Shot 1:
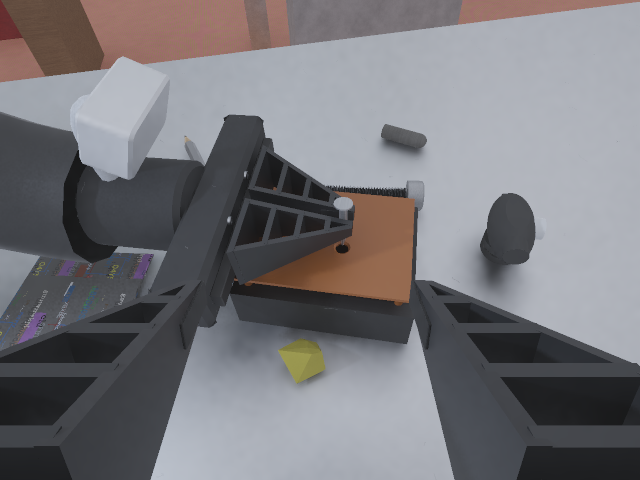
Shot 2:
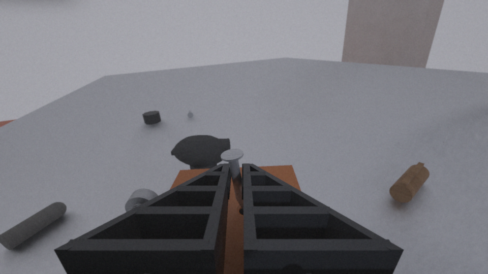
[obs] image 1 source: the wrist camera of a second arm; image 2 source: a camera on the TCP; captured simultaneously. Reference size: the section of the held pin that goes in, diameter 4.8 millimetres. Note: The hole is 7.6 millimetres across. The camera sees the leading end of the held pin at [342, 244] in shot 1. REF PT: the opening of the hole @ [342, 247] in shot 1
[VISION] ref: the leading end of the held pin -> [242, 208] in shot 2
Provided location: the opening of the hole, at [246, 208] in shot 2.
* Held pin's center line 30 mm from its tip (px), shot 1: [343, 206]
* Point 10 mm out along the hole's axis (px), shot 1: [342, 236]
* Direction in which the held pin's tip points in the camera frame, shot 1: [0.03, 0.70, 0.71]
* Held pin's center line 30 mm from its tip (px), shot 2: [232, 158]
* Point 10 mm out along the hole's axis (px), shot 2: [244, 193]
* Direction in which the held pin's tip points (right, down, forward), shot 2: [0.15, 0.90, 0.42]
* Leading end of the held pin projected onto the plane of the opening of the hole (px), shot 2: [242, 208]
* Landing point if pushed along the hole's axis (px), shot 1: [342, 245]

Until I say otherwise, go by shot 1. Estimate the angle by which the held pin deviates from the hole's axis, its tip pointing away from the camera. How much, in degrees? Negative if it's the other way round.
-5

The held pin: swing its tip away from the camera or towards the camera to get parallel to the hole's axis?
Away

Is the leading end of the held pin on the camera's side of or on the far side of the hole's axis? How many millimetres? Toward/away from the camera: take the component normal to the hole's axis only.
Far side, 2 mm

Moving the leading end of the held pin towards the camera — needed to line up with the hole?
Yes

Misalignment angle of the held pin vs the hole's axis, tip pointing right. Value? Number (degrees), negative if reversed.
-1
